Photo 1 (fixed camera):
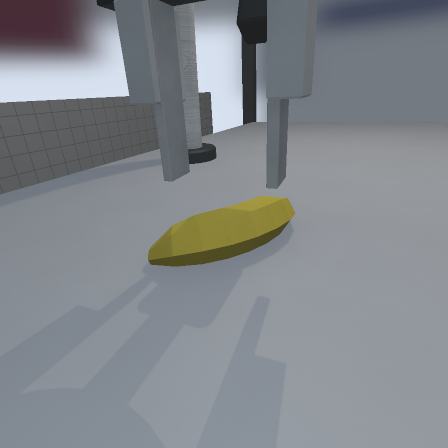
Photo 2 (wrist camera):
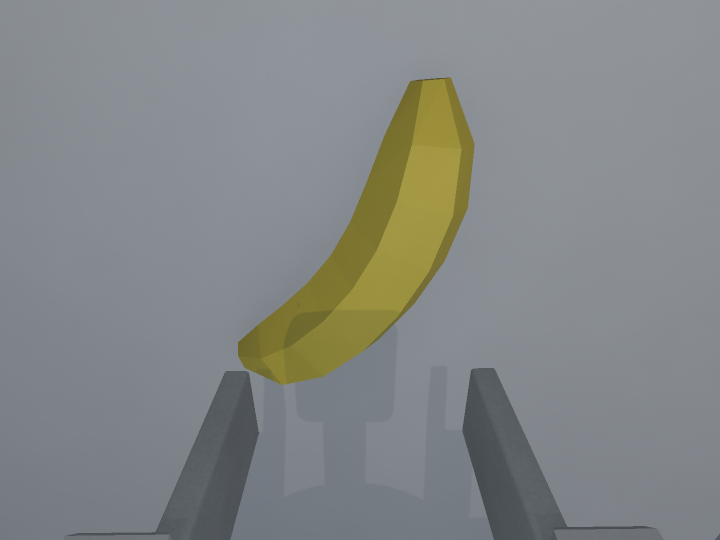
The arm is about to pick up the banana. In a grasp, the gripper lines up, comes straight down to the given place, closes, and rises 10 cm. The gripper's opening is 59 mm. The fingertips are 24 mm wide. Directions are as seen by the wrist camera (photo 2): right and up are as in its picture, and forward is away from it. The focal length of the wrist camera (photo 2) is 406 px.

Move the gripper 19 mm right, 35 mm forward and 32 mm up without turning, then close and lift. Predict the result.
A finger hits the banana on the way in.

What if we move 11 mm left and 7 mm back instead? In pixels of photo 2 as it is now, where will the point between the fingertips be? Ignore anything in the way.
(316, 411)

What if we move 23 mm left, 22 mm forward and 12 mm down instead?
(290, 414)

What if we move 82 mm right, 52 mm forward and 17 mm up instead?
(562, 319)

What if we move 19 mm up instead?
(360, 333)

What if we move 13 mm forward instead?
(360, 388)

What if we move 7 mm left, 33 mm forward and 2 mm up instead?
(341, 366)
